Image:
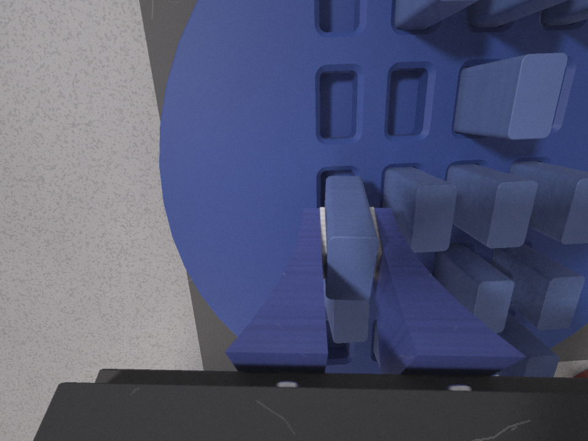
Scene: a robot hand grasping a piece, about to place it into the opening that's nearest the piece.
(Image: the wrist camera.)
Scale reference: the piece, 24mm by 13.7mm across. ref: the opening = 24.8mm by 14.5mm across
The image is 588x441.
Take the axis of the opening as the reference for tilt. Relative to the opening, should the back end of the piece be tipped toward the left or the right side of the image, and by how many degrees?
Toward the right side, 7 degrees
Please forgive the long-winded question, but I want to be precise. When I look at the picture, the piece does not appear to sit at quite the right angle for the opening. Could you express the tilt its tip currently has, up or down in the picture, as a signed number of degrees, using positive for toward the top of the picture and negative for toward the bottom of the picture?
+13°
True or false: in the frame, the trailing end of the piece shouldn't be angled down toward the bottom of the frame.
True
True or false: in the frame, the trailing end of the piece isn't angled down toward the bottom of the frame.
False
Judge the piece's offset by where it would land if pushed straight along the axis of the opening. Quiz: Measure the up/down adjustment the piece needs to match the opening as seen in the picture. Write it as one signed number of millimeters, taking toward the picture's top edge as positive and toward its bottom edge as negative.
-1.2 mm
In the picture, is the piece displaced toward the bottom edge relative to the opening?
No
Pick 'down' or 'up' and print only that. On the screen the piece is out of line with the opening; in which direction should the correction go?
down
